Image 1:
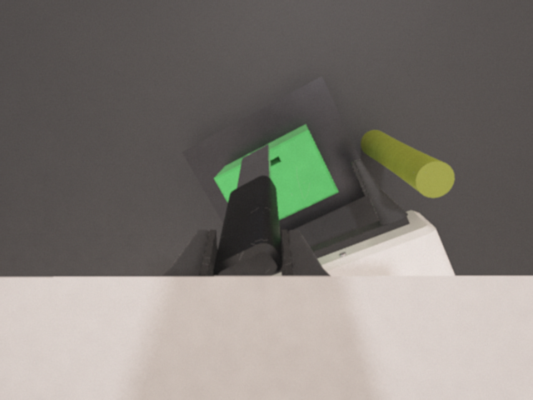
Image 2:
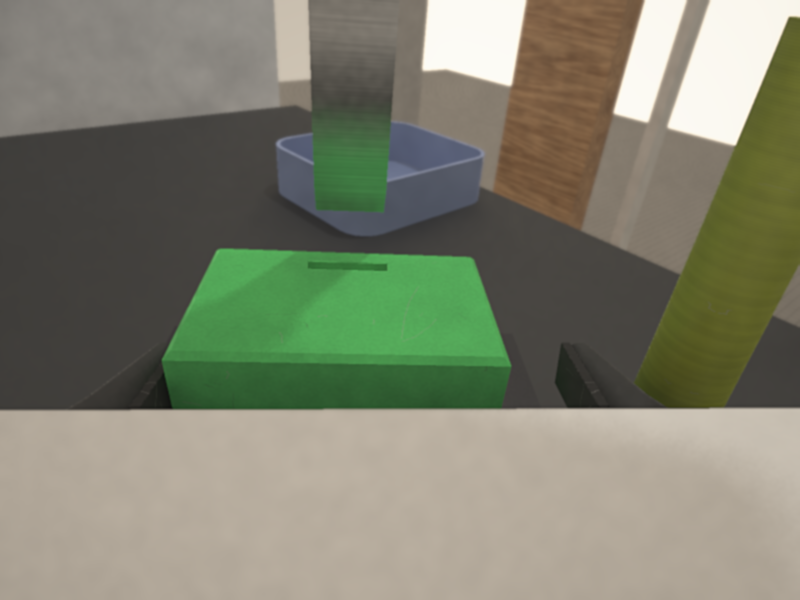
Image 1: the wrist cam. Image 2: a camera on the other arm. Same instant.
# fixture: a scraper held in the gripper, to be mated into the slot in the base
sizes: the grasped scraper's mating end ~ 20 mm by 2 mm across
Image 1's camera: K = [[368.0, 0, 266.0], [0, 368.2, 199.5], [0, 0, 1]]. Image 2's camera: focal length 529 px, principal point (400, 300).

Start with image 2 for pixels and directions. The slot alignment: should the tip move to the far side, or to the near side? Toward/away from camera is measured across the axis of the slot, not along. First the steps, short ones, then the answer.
Tip at (350, 210), slot at (347, 265)
Gap along the axis ≈ 11.0 mm
Pushed straight in, it lands at (349, 244)
Its miss has a component of 21.5 px to the far side
Scale that way ≈ 1.64 px/mm
Offset = 21.5 / 1.64 = 13.1 mm
So: near side

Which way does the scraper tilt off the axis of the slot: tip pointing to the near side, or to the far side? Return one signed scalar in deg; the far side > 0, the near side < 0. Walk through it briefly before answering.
If it were straight, the scraper would be seen about 66° from end-on
It's seen about 58° from end-on
Its back end leans 66 - 58 = 8° to the near side, so its tip points to the far side
So: 8

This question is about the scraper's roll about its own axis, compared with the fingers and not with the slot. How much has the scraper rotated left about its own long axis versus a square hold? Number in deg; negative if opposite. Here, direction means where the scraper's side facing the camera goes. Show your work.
Across its tip, its midline runs from (316, 209) to (383, 211)
Square in the fingers, that would run from (321, 200) to (379, 220)
So it's rolled about 30° right
So: -30

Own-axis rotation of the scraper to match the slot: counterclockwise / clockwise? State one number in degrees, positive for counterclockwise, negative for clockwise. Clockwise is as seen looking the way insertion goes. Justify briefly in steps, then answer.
Across its tip, its midline runs from (316, 209) to (383, 211)
Matched to the slot, that would run from (316, 208) to (383, 211)
So it's rolled about 1° counterclockwise
So: -1

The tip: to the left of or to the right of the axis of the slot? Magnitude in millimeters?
right, 0.4 mm

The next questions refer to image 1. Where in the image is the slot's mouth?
(265, 165)

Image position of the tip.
(255, 151)

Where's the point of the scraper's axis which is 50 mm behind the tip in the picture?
(253, 177)

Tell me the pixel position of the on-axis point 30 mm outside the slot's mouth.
(262, 174)

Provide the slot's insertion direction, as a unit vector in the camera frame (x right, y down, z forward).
[0.07, -0.28, 0.96]

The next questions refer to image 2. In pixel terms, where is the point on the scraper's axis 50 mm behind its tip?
(353, 21)

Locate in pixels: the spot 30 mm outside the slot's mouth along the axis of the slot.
(349, 160)

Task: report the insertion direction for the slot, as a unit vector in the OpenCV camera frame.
[-0.07, 0.84, 0.54]

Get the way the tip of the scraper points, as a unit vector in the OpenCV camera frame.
[-0.08, 0.74, 0.66]

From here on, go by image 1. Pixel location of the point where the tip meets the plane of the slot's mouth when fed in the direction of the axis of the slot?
(257, 149)

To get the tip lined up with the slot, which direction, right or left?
right

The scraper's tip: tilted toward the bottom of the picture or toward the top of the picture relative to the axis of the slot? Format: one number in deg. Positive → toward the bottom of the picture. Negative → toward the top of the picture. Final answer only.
-8

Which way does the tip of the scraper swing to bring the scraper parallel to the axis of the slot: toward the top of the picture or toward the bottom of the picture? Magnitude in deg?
down, 8°
